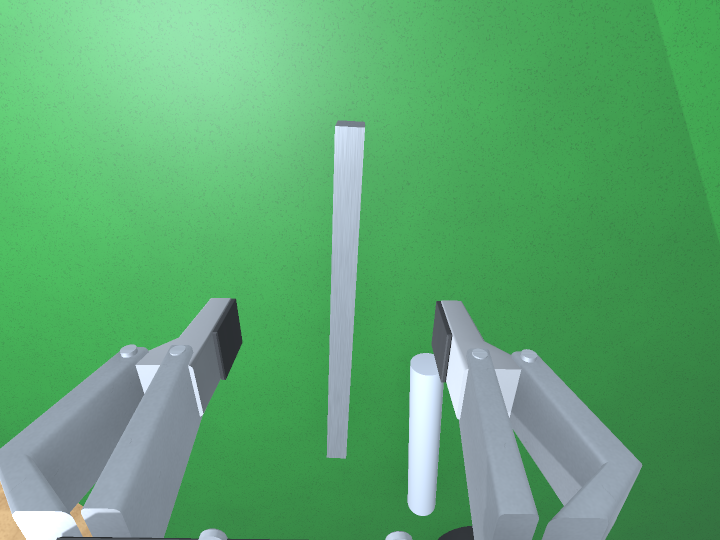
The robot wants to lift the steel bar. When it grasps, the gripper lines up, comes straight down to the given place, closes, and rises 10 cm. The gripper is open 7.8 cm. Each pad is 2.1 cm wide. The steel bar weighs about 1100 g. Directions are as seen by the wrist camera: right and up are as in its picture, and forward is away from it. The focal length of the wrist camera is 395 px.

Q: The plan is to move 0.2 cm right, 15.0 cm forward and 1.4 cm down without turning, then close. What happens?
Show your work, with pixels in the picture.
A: Open fingertips: [300, 313] and [400, 314]
Their height above the table: 0.7 cm
Way in: clear.
The fingers overlap it by 2.4 cm from their tips.
Width at the pads: 1.6 cm
Once gripped, the pads press on it head-on.
Weight: about 1100 g
Center of mass: [342, 316], 0.3 cm horizontally from the middle of where it's gripped
The pads can hold that.
Answer: It's held firmly, and lifts cleanly.
